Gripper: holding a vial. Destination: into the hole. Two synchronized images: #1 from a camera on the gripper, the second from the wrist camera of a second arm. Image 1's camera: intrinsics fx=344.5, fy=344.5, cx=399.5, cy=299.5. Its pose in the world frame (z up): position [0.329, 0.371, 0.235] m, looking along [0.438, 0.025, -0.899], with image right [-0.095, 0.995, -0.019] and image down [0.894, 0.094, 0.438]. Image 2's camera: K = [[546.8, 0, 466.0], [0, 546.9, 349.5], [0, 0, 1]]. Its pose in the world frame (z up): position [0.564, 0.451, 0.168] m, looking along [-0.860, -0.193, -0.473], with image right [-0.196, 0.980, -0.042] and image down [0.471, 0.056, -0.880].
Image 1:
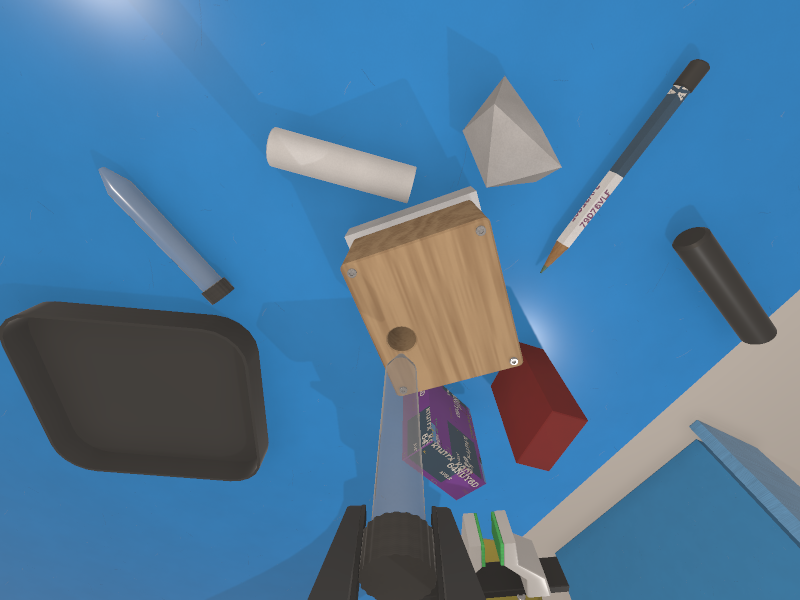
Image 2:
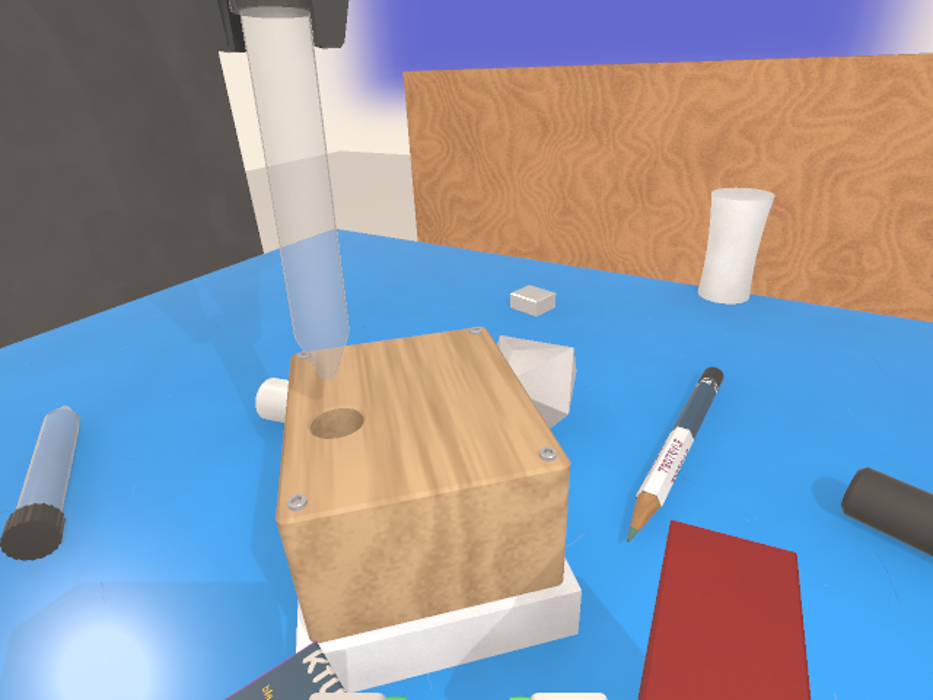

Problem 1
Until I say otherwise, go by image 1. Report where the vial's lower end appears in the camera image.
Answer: [401, 356]
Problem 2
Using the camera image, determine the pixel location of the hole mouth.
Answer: [401, 339]
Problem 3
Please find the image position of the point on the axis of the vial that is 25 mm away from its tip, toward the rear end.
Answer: [400, 384]
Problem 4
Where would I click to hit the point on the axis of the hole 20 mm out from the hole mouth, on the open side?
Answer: [401, 360]
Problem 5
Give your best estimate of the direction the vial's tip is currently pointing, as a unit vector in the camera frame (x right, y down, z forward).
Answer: [0.01, -0.37, 0.93]
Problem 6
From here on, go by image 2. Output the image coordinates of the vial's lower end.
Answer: [328, 377]
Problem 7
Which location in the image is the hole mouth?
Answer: [336, 421]
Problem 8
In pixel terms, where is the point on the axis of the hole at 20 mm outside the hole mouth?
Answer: [326, 365]
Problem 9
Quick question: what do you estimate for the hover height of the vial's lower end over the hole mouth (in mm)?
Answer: 16.1
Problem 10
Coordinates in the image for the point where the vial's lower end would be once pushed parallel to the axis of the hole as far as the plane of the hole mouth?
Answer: [336, 421]
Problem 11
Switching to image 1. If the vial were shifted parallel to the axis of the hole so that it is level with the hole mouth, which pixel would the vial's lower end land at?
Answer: [401, 339]
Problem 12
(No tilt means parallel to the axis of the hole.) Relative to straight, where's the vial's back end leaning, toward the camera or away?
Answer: It's leaning toward the camera.
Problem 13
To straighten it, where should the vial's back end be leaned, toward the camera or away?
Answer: It should be leaned away from the camera.
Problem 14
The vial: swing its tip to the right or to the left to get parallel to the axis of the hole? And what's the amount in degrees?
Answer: 0.3 deg right
